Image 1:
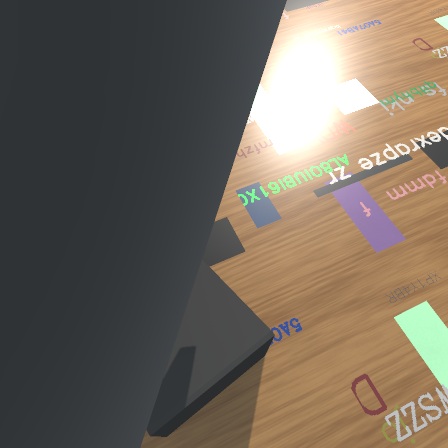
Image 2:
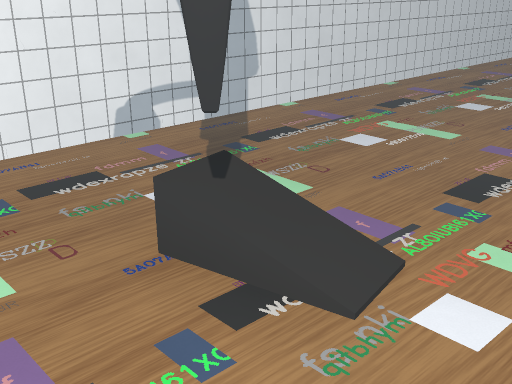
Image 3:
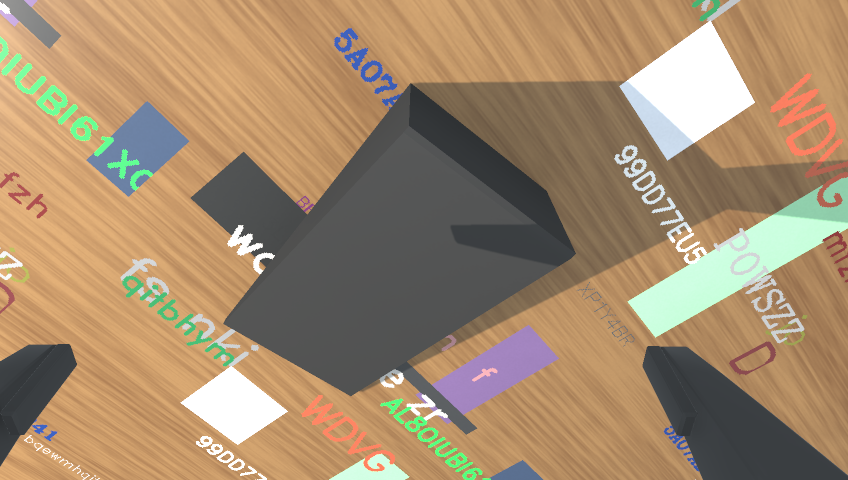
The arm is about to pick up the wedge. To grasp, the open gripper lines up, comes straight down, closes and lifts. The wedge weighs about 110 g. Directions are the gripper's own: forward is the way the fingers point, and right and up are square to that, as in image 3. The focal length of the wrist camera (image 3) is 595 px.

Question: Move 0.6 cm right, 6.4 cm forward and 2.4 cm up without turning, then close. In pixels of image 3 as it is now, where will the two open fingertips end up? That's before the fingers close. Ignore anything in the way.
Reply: (198, 121) and (604, 124)

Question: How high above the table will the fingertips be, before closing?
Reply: 2.1 cm

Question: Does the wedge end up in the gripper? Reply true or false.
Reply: false

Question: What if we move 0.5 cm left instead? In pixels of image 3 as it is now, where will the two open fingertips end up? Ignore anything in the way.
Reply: (50, 353) and (619, 355)

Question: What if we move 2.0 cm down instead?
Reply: (102, 432) and (624, 433)

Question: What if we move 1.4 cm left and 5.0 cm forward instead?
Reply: (117, 228) and (525, 230)

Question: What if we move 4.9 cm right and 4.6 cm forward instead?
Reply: (358, 237) and (772, 240)

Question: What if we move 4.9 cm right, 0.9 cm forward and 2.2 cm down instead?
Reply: (348, 408) and (832, 409)
